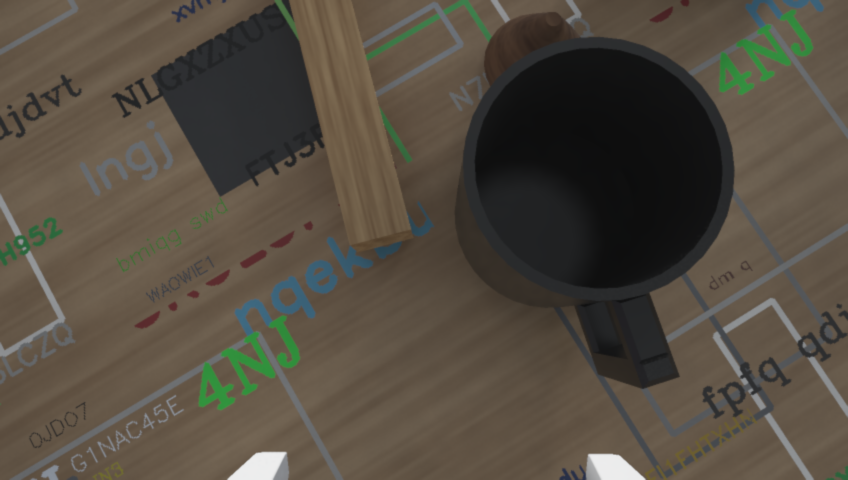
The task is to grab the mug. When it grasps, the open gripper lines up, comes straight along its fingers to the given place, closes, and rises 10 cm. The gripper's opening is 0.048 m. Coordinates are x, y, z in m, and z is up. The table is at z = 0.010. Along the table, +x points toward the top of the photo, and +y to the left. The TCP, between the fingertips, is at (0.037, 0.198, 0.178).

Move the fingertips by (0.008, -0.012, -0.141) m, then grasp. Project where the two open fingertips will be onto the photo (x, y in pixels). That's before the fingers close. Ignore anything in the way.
(404, 361) and (530, 362)

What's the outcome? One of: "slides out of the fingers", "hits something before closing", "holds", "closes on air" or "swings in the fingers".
closes on air

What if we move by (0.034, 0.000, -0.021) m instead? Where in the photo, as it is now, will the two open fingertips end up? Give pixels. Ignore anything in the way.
(316, 262) and (556, 262)

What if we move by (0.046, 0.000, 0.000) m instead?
(295, 181) and (578, 181)
